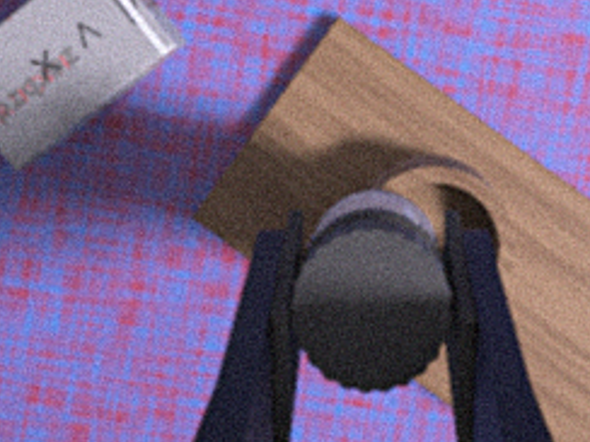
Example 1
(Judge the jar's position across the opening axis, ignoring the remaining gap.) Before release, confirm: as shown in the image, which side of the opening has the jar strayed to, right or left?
Left
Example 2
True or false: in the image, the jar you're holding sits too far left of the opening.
True
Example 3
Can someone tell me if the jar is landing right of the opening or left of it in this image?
It's landing left of it.
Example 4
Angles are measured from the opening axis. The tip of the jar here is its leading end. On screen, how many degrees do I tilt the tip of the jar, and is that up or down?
5°, up
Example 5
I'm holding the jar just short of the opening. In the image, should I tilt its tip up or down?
Up
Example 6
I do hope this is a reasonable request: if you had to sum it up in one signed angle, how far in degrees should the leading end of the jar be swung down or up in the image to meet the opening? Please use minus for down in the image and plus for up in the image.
+5°
